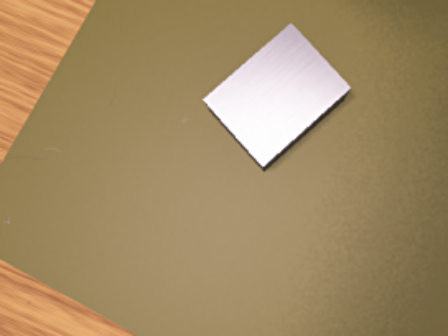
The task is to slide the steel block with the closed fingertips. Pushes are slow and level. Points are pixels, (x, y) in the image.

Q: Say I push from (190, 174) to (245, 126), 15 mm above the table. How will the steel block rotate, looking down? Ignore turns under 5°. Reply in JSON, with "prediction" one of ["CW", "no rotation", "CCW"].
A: {"prediction": "no rotation"}
